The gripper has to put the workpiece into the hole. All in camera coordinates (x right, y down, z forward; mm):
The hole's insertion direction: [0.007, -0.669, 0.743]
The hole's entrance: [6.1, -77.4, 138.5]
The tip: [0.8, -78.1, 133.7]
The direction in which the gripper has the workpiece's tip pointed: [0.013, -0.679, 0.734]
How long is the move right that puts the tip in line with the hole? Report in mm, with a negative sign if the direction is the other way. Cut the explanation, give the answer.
5

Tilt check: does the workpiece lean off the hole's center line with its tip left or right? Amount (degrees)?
0°

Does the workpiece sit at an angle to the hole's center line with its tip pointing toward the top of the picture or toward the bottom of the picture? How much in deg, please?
up, 1°

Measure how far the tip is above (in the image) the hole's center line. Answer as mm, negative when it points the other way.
4
